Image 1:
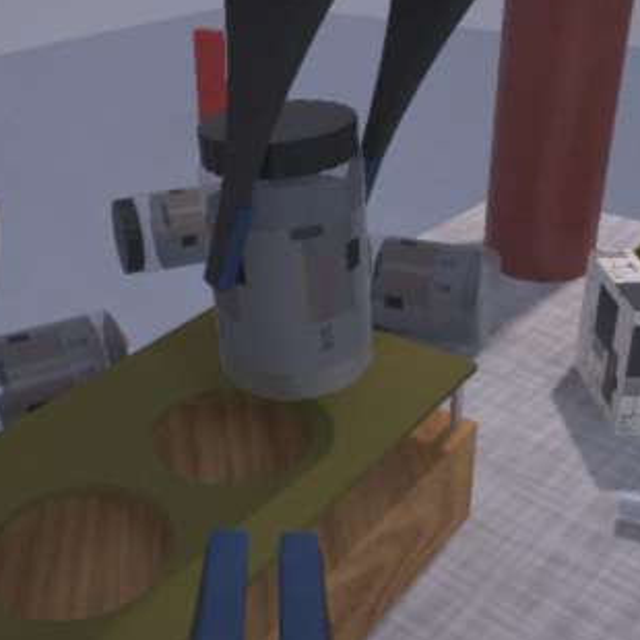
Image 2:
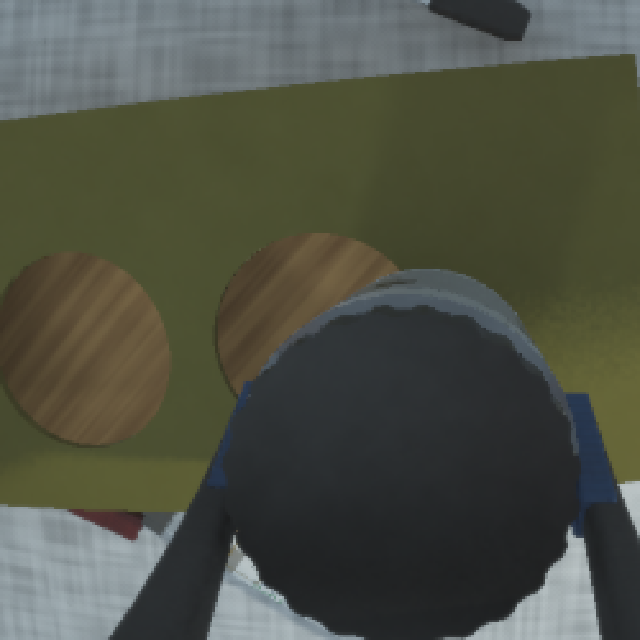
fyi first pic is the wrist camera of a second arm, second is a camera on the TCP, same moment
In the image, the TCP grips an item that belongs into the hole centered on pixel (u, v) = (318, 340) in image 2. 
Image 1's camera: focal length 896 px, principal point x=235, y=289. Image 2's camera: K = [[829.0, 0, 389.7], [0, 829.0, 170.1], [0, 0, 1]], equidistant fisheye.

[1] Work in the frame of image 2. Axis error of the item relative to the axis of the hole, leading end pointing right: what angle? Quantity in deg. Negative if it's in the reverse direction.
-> +1

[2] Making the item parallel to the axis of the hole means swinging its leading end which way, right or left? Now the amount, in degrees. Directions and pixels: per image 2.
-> 1° left

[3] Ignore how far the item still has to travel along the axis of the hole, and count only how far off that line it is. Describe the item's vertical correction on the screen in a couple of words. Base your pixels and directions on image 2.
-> Move it up

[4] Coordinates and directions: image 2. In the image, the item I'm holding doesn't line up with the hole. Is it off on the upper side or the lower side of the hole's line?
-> lower

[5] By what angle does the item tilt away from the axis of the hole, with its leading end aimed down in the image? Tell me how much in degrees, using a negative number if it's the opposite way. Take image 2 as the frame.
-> +3

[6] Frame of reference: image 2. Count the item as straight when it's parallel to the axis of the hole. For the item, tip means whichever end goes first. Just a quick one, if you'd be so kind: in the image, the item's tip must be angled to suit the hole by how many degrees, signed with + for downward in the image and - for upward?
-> -3°

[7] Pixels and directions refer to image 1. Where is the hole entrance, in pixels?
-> x=231, y=431

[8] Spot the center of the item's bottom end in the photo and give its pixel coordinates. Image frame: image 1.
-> x=297, y=362

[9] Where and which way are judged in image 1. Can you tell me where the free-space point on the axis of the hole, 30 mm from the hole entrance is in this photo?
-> x=227, y=362

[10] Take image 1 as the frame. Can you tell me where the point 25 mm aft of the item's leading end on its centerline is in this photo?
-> x=292, y=303

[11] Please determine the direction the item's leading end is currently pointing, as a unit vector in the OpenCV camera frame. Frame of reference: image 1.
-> [0.10, 0.90, 0.43]

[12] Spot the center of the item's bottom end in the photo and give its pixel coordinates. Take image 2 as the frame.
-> x=426, y=376

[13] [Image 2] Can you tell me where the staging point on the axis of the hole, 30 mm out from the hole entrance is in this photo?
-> x=301, y=363

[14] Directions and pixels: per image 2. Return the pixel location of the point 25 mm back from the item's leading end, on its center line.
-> x=421, y=396

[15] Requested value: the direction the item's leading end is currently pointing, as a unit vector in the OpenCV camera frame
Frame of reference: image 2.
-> [0.09, 0.06, 0.99]

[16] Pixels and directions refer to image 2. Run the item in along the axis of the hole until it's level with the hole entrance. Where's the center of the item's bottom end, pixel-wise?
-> x=427, y=361

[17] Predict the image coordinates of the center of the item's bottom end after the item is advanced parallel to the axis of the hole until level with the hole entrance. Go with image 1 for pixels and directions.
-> x=297, y=402

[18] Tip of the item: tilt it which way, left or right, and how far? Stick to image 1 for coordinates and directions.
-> 3° to the left

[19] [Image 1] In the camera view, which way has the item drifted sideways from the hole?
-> To the right

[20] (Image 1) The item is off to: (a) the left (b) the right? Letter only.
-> b
